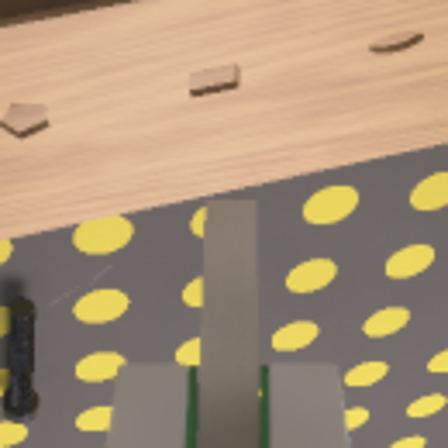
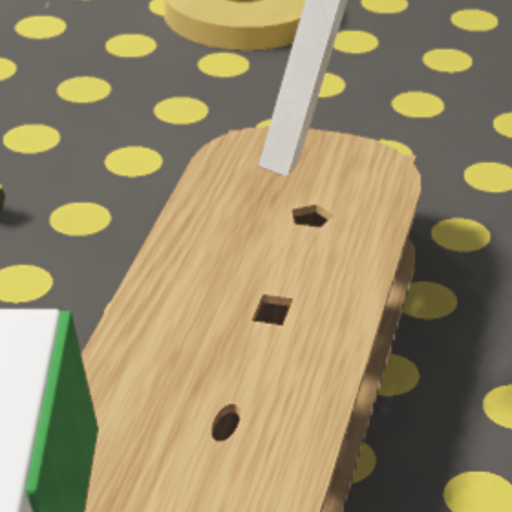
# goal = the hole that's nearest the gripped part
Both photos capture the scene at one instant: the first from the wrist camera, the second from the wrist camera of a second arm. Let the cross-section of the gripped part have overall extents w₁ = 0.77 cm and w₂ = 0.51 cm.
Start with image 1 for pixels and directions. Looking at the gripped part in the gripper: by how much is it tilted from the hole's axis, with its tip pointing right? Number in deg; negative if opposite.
+12
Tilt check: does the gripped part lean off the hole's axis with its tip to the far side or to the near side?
Far side
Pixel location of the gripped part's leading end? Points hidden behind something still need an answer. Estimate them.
x=230, y=210
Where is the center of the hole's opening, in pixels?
x=214, y=80
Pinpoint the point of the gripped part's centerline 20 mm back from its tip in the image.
x=229, y=301
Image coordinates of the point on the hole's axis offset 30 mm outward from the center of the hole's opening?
x=263, y=222
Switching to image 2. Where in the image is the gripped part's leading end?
x=277, y=167
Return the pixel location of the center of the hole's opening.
x=272, y=309
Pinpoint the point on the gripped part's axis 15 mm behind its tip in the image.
x=302, y=82
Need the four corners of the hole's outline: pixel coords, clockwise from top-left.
x=262, y=294, x=293, y=298, x=282, y=325, x=251, y=321
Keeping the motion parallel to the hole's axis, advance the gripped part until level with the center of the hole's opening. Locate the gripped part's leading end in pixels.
x=277, y=296
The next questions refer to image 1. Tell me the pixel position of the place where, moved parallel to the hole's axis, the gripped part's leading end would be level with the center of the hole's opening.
x=189, y=86
